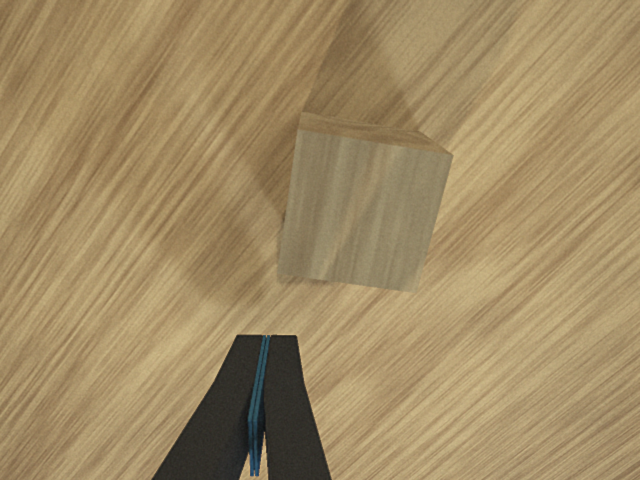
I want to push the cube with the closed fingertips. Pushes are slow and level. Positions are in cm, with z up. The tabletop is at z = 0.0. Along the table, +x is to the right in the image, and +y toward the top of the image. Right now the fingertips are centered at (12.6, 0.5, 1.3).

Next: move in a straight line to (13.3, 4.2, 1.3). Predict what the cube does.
It slides, and turns clockwise by about 25° (seen from above).
